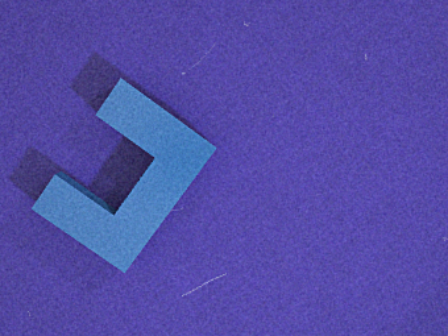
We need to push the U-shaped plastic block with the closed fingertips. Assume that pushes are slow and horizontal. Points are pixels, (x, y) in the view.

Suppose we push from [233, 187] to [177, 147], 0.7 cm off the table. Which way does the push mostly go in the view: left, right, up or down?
left

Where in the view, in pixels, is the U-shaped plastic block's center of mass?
[131, 181]

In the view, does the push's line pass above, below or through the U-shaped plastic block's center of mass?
Above it

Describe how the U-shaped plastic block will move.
It slides, and turns counterclockwise by about 25° (seen from above).
